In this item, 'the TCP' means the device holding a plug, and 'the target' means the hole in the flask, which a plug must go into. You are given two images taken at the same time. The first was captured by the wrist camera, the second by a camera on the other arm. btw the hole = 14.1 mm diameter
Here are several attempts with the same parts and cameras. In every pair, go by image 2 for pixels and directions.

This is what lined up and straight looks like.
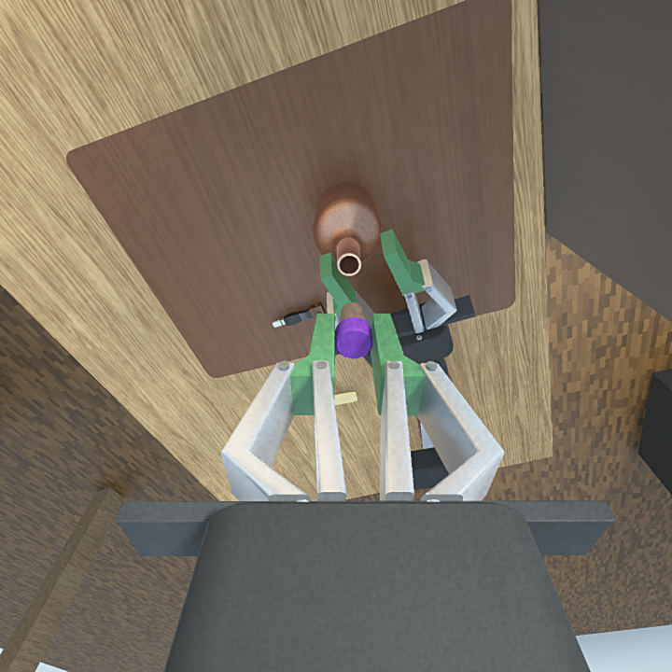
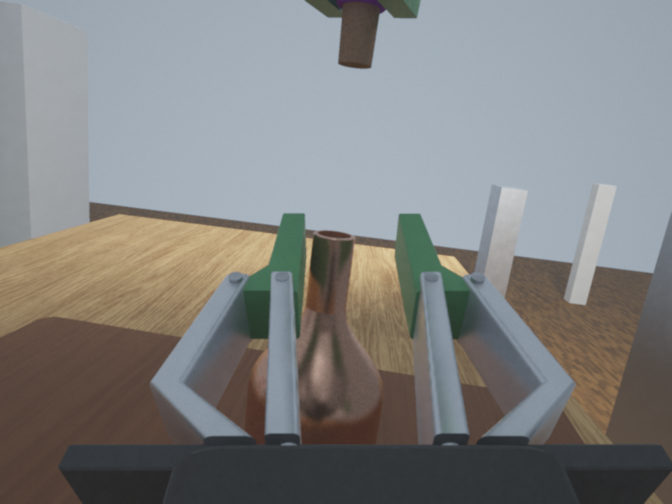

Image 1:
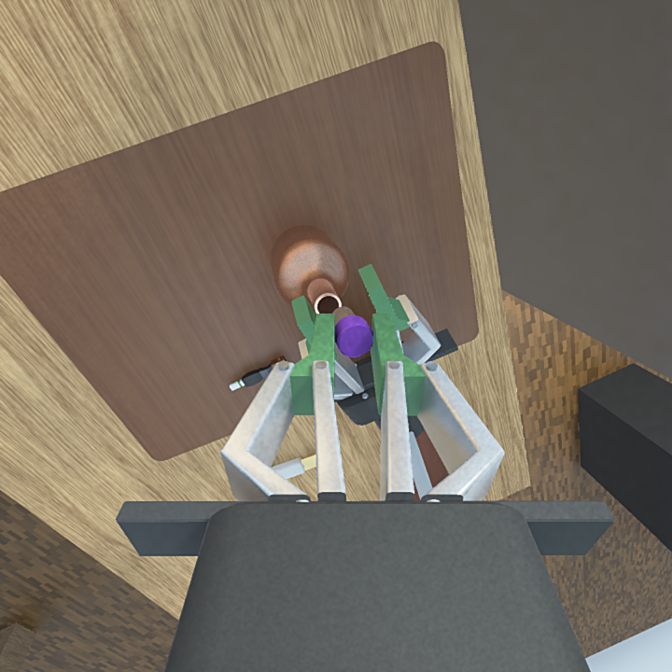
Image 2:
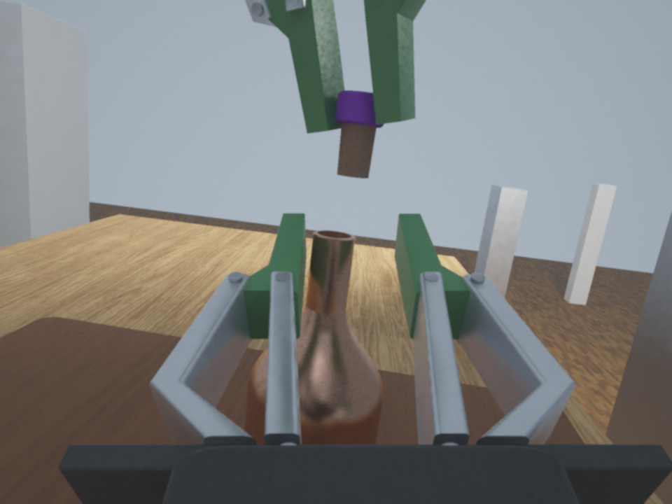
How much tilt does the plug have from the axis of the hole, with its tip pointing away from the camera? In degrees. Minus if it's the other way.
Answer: 0

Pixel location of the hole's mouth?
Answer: (334, 234)

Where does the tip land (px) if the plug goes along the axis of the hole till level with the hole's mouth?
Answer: (345, 235)

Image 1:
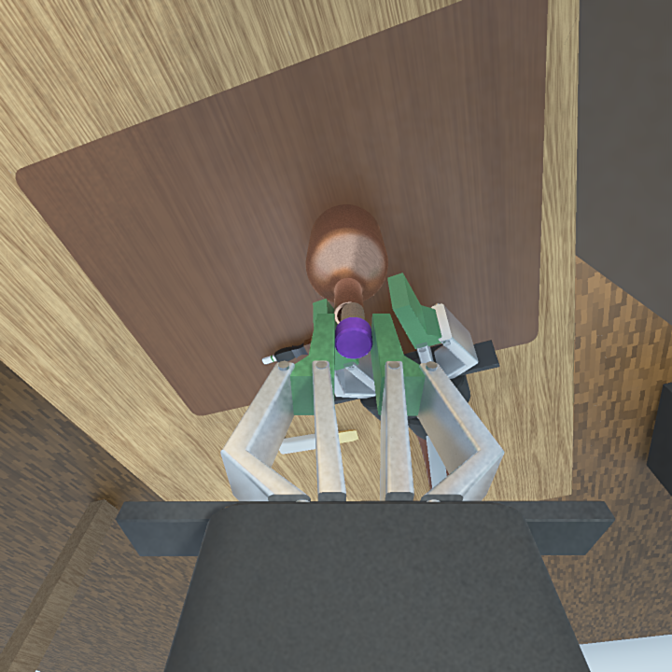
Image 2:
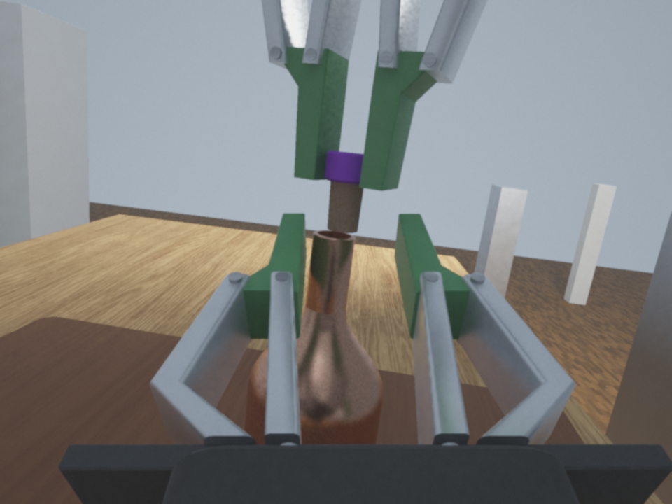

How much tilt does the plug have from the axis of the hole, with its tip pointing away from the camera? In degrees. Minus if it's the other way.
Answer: -1

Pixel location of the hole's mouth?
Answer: (334, 234)

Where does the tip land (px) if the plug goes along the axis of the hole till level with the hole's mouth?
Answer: (341, 234)

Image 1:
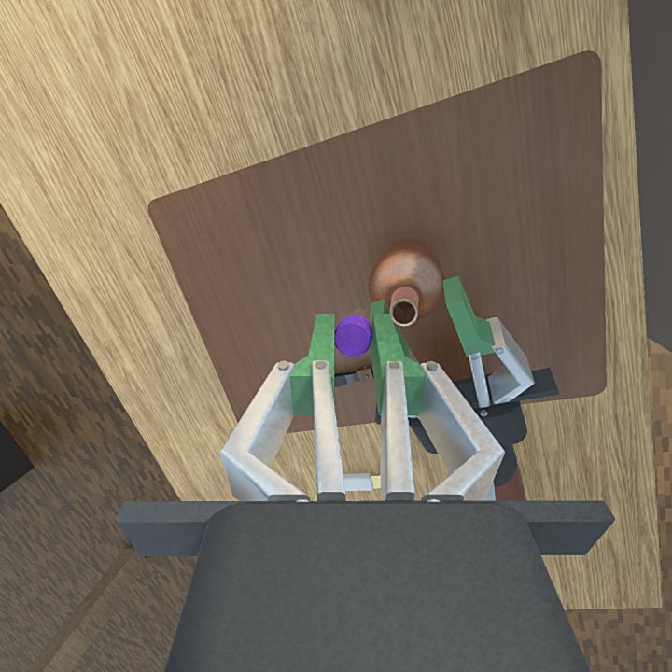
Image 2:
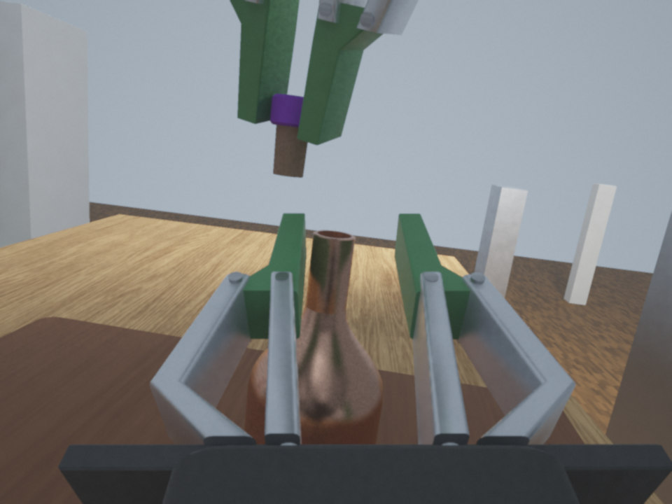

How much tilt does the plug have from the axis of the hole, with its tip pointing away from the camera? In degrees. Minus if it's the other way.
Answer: 0

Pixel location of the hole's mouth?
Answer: (334, 234)

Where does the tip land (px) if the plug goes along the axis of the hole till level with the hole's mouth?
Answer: (283, 223)

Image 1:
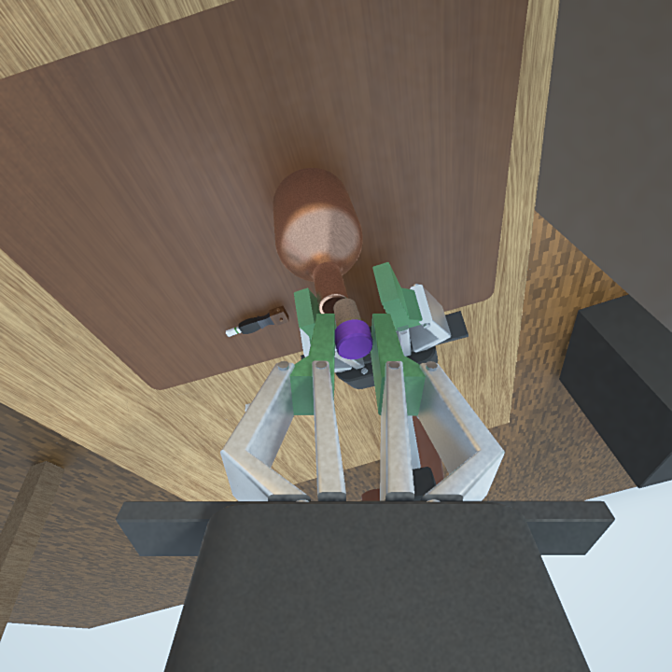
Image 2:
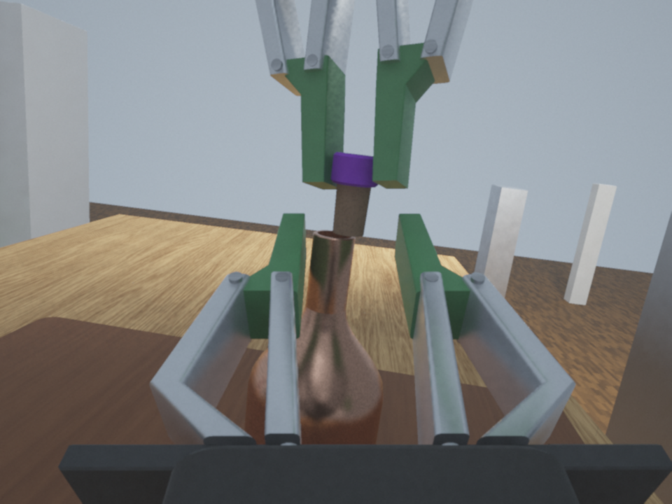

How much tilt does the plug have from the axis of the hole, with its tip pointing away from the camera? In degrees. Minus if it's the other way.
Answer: 0

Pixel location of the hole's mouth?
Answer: (334, 234)

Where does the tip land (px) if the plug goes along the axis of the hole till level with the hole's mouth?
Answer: (347, 236)

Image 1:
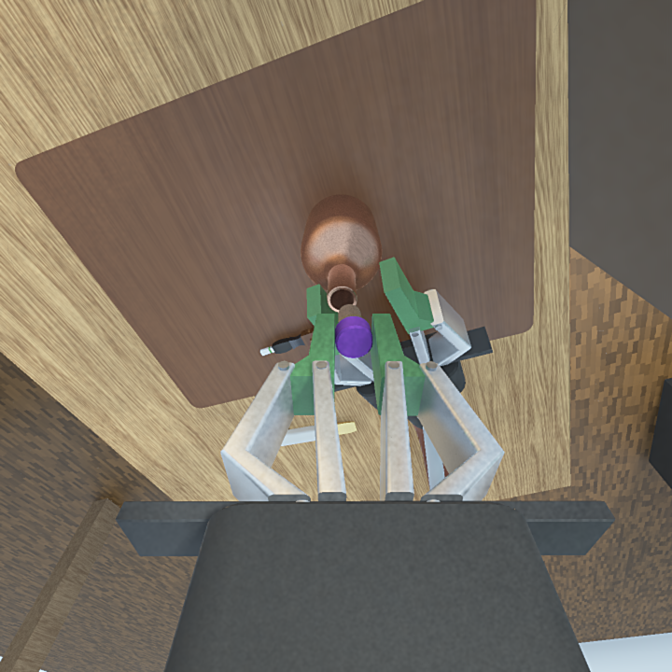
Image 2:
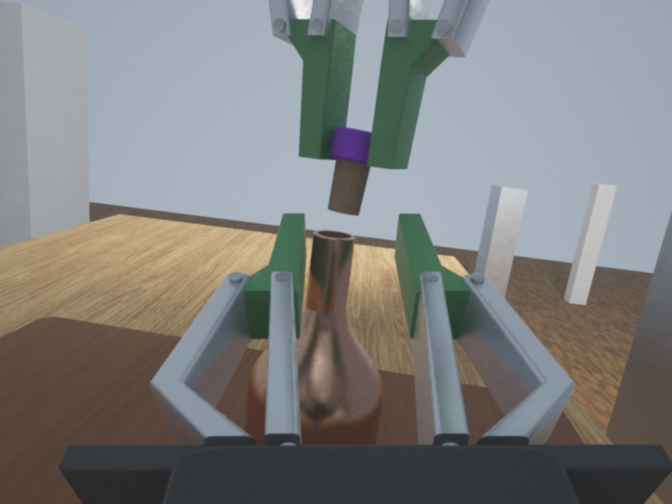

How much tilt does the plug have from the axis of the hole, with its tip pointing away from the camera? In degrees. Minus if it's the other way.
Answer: -3

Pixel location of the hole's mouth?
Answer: (334, 234)

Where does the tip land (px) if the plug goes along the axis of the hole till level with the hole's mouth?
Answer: (340, 237)
